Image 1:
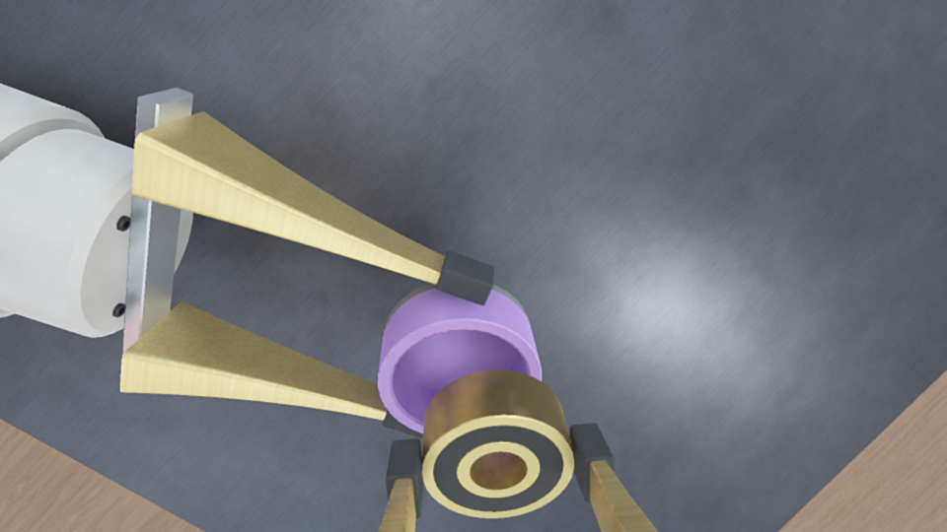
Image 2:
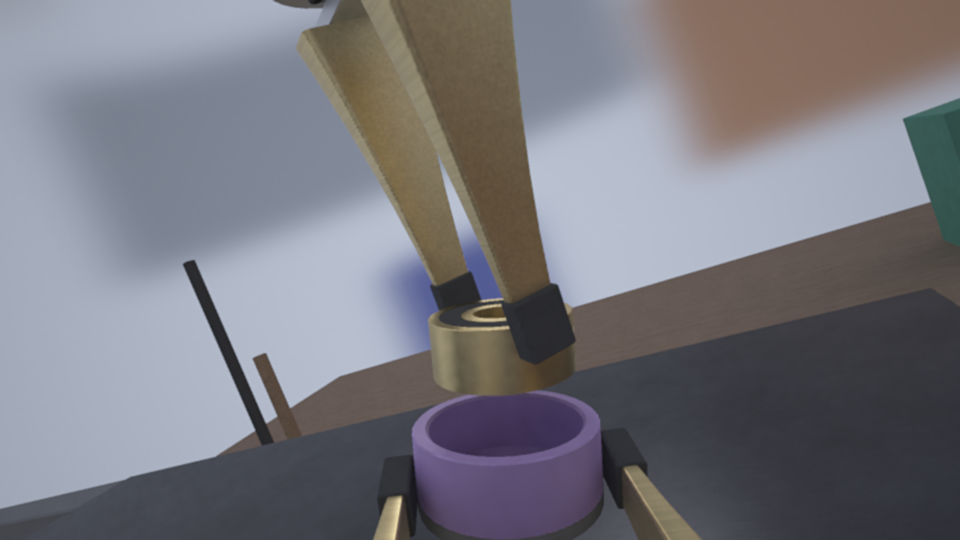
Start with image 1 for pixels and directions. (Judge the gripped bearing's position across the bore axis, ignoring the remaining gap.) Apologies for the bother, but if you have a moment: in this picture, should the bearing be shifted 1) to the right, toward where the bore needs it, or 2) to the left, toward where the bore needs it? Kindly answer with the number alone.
2

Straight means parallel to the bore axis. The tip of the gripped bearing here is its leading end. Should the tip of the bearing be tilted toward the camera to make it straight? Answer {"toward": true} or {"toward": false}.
{"toward": true}

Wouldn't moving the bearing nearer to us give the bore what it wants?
Yes

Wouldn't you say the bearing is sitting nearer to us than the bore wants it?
No
